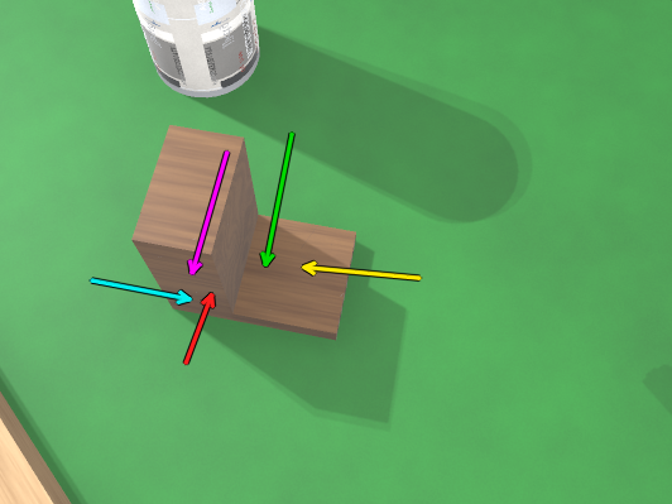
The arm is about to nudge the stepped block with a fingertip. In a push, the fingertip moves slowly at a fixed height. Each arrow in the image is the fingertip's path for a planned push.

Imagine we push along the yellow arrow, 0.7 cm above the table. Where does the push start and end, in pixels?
From (419, 278) to (304, 267)

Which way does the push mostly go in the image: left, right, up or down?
left

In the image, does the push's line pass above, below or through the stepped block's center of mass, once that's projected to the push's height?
Through it

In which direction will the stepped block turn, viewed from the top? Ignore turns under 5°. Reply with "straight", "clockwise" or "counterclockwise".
straight
